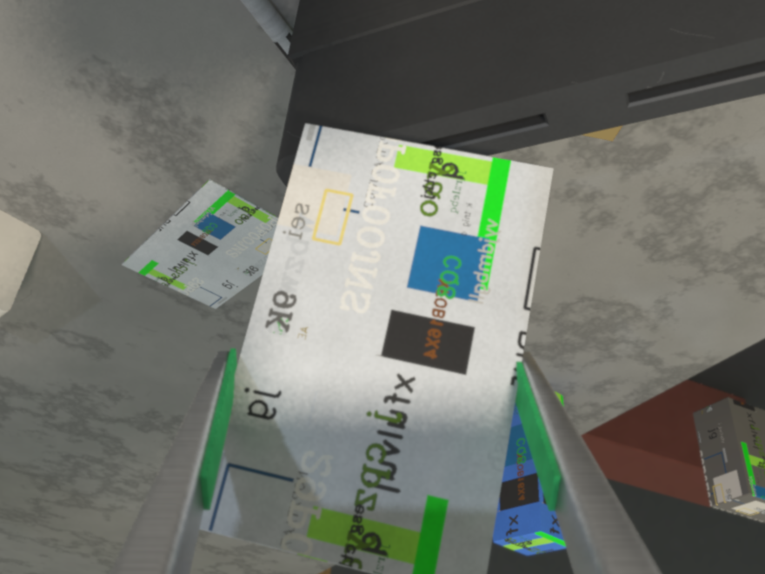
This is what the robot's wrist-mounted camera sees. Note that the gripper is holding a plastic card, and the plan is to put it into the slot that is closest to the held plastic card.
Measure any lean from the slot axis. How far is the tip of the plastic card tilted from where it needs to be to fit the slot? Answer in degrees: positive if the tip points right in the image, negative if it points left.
+9°
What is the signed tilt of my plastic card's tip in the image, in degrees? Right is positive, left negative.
9°
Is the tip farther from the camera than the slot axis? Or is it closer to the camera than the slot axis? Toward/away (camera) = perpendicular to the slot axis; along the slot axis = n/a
Closer
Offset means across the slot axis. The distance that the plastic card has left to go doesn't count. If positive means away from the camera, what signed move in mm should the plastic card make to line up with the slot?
+13 mm
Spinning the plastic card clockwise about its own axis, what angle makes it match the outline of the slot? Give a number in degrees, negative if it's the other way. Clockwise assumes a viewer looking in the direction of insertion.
-23
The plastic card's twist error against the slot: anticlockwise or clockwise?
The twist error is clockwise.
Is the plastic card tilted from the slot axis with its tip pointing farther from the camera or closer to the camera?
Closer
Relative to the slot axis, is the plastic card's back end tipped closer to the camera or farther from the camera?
Farther
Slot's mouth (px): [425, 147]
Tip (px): [426, 145]
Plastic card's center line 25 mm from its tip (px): [402, 252]
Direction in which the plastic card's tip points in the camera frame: [0.23, -0.93, 0.30]
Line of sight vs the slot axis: 45°
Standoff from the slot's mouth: 12 mm
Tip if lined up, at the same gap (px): [424, 186]
